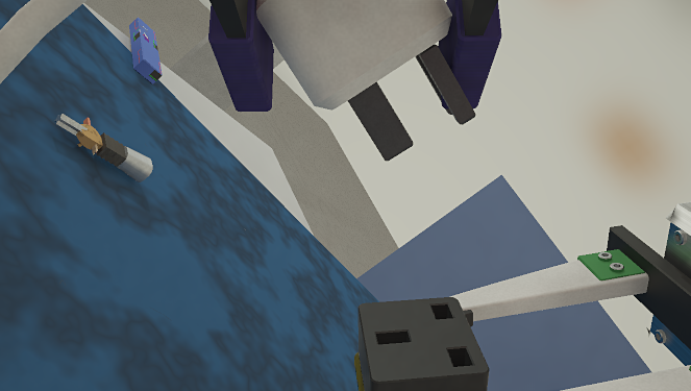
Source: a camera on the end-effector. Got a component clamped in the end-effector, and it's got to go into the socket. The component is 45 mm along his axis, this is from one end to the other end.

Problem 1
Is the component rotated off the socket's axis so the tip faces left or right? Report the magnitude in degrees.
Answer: 33° right

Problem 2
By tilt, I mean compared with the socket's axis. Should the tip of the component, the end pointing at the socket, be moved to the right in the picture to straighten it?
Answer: No

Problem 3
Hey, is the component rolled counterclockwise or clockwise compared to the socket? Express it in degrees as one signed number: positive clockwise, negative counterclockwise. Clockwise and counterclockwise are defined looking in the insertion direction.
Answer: +5

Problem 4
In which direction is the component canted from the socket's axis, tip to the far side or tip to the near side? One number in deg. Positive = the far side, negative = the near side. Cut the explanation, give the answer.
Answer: -7

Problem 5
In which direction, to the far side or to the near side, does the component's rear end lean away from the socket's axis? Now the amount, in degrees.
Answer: 7° to the far side
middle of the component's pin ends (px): (426, 136)
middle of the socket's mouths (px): (418, 334)
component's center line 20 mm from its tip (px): (382, 62)
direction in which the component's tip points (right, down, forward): [0.53, 0.81, 0.26]
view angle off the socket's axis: 53°
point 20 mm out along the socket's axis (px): (421, 275)
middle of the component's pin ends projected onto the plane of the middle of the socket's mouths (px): (418, 334)
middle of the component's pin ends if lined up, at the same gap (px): (426, 136)
